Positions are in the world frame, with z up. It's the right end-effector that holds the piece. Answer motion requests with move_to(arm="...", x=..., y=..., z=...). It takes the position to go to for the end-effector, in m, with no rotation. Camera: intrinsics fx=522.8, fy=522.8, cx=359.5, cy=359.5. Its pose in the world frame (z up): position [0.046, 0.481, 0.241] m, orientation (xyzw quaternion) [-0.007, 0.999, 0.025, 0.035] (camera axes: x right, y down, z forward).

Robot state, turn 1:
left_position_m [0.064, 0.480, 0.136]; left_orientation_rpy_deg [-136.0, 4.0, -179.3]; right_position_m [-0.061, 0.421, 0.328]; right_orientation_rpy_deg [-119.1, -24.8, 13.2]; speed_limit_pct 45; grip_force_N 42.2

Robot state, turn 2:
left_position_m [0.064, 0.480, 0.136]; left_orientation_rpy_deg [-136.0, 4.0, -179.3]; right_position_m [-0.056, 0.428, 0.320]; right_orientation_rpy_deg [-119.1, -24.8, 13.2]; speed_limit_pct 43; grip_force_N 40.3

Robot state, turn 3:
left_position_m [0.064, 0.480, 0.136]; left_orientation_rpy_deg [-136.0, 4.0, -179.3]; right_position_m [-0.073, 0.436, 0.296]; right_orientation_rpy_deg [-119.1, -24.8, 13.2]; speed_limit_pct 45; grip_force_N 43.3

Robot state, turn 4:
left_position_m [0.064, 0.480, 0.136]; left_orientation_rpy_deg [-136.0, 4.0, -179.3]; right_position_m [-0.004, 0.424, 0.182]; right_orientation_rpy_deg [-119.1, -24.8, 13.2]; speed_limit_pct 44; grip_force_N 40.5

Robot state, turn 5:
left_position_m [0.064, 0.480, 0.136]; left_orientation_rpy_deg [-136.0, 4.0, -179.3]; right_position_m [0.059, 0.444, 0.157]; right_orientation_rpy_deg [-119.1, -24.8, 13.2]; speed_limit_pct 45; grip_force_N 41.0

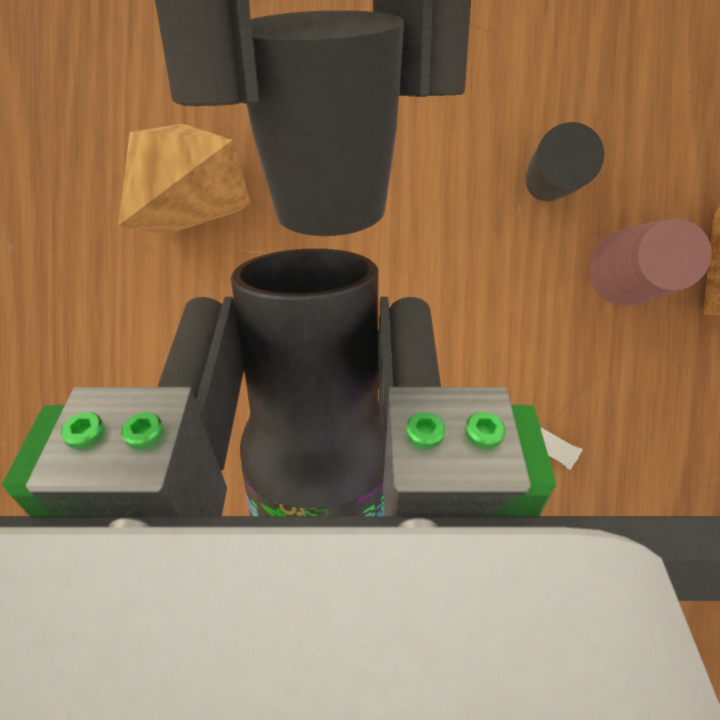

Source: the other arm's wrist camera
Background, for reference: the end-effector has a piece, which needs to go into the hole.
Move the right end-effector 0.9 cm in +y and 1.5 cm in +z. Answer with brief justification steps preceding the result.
Now at [0.059, 0.444, 0.157]
Move by [0.000, 0.009, 0.015]
x: 0.059 + 0.000 = 0.059
y: 0.444 + 0.009 = 0.453
z: 0.157 + 0.015 = 0.172
So: move_to(arm="right", x=0.059, y=0.453, z=0.172)

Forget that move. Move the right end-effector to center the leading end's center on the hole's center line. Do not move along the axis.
move_to(arm="right", x=0.064, y=0.445, z=0.160)

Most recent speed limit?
45%
